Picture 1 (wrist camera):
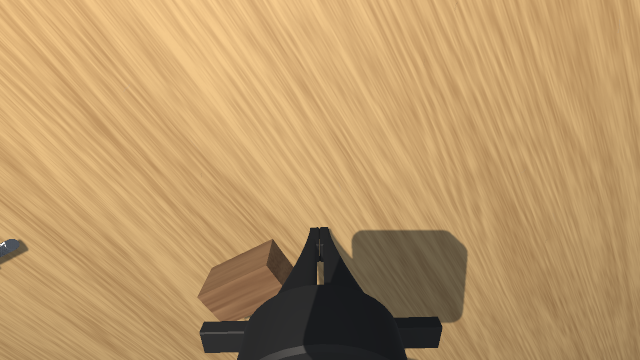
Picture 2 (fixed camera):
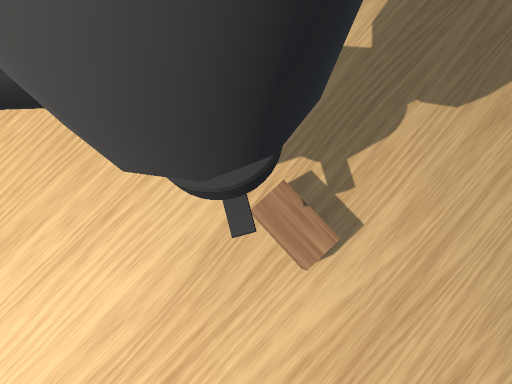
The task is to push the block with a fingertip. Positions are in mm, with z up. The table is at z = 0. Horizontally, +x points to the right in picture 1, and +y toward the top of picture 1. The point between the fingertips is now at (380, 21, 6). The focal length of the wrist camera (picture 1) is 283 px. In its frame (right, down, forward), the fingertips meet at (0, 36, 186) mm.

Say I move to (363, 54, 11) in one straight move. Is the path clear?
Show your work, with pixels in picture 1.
Path of the gripper's tip: (319, 235) to (291, 193)
Height above the table: 6 mm to 11 mm
Nothing is in the way.
Answer: Yes.

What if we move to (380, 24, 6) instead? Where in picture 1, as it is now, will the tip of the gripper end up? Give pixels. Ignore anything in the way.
(320, 231)
